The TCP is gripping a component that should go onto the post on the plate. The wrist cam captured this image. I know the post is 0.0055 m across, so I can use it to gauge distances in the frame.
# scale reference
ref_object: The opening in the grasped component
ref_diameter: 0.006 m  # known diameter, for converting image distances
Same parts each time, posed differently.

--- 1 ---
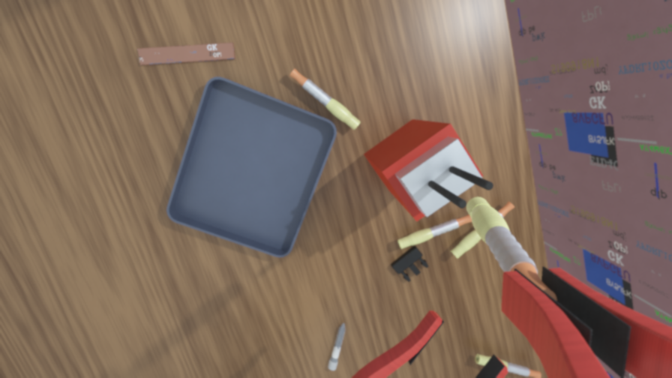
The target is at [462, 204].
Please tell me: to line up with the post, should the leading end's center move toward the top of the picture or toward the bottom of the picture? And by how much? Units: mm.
down, 4.7 mm

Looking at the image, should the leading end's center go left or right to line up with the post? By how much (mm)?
right, 1.1 mm

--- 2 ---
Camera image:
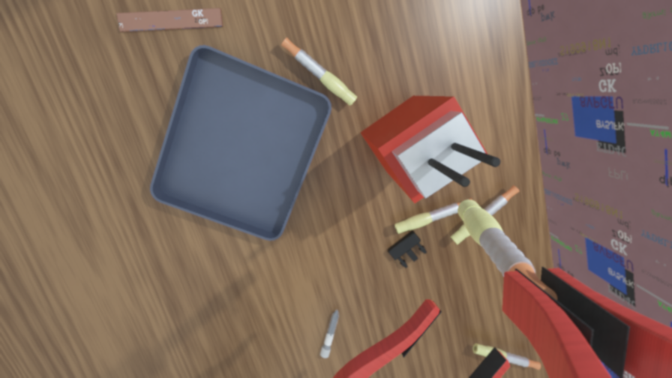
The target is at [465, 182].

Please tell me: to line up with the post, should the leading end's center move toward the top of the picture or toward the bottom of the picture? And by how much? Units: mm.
up, 15.0 mm

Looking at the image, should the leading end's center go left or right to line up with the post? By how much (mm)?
left, 2.0 mm

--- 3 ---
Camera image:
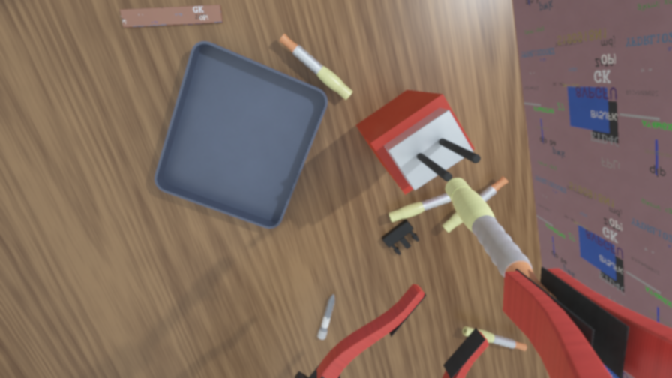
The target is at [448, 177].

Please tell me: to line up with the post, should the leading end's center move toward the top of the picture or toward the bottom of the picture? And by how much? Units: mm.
down, 0.1 mm

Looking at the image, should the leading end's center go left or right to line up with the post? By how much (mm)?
right, 3.2 mm

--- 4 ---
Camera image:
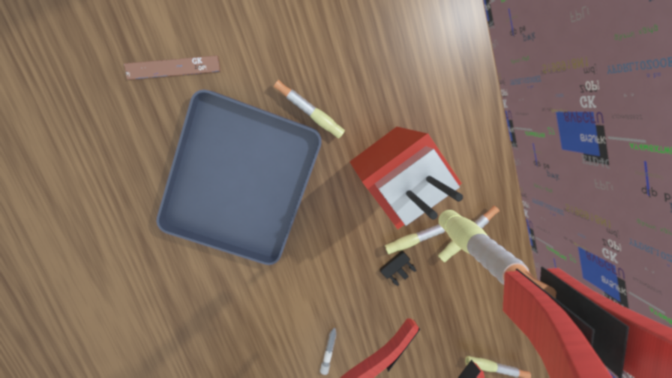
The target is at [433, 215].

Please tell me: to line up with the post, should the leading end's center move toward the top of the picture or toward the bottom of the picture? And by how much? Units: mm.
down, 5.6 mm

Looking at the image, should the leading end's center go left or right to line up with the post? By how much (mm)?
right, 0.4 mm
